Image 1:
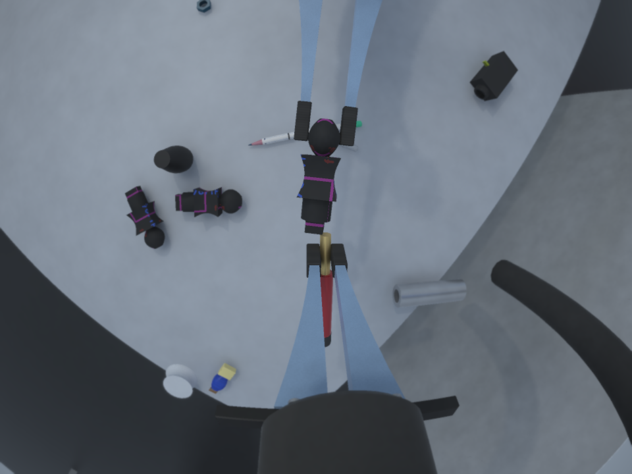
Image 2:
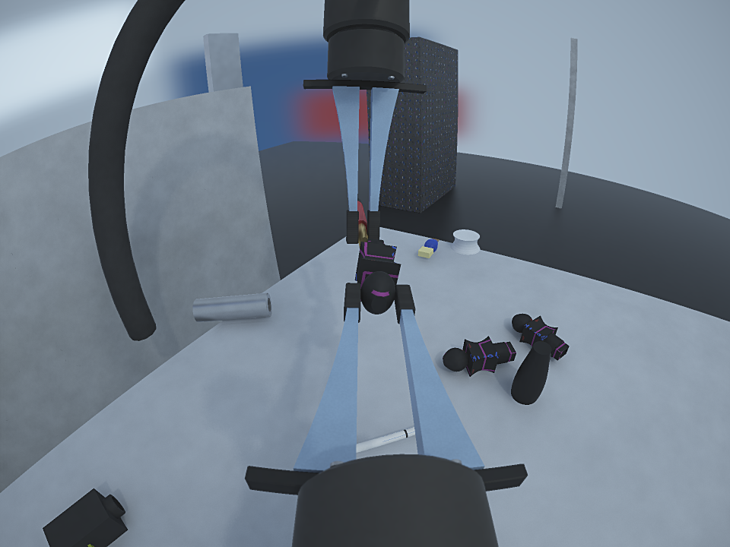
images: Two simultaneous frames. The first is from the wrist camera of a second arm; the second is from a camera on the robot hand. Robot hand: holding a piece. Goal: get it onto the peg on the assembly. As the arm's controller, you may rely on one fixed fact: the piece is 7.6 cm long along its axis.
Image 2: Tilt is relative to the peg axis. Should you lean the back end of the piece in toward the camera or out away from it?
away

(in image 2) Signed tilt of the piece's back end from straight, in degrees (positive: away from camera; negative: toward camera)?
-4°

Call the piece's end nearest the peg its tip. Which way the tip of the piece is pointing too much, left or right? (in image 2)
It points too much to the right.

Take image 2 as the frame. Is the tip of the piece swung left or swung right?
It's swung right.

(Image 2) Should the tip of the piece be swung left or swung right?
It should be swung left.

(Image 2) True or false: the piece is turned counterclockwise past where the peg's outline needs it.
False

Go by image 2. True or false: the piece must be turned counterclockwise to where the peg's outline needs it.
True

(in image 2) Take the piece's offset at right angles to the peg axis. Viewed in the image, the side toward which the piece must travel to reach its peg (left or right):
Left

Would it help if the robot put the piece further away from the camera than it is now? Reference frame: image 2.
No

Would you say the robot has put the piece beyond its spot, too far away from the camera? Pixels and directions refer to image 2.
Yes

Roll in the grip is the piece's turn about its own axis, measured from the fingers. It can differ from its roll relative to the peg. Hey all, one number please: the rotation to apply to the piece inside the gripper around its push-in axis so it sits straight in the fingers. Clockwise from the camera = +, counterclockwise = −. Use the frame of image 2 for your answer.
-6°

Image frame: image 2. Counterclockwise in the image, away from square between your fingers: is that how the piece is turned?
No

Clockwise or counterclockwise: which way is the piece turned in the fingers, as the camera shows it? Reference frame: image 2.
clockwise
